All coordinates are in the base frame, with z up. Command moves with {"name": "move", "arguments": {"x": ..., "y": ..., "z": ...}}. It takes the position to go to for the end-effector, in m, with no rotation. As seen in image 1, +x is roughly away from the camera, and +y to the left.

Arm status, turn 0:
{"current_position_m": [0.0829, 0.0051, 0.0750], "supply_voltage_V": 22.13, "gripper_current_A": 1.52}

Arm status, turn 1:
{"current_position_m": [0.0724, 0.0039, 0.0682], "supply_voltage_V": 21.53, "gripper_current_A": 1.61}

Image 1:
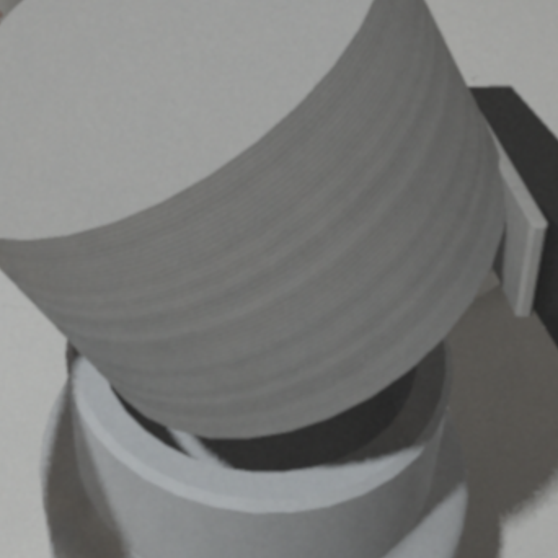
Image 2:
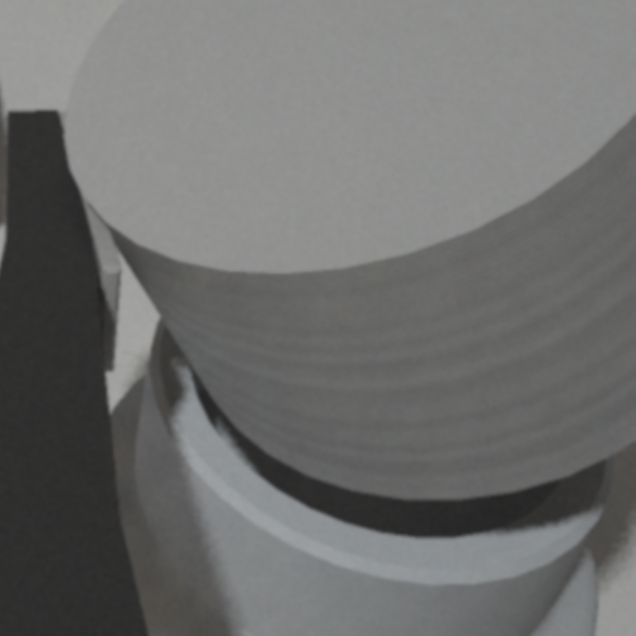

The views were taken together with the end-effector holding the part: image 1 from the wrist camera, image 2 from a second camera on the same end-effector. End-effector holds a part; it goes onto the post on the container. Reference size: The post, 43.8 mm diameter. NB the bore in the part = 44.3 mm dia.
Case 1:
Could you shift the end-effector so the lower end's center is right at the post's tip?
{"name": "move", "arguments": {"x": 0.0720, "y": 0.0064, "z": 0.0531}}
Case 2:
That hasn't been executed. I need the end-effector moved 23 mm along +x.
{"name": "move", "arguments": {"x": 0.0954, "y": 0.0039, "z": 0.0682}}
